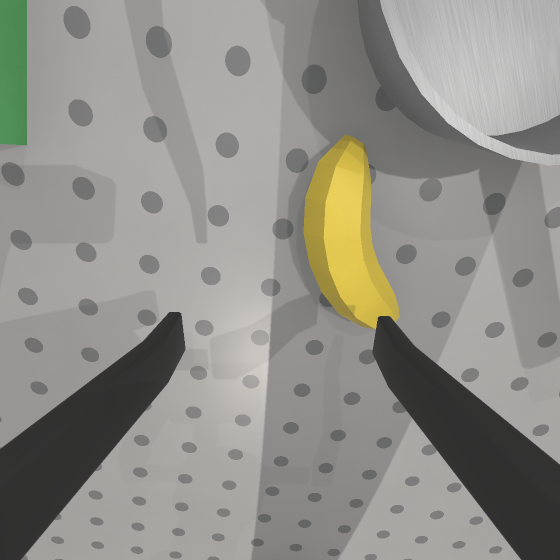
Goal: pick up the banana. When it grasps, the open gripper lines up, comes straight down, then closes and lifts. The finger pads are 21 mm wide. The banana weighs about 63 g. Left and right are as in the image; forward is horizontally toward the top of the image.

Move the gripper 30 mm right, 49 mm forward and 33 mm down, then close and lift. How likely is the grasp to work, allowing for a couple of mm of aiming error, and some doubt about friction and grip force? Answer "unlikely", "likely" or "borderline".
borderline
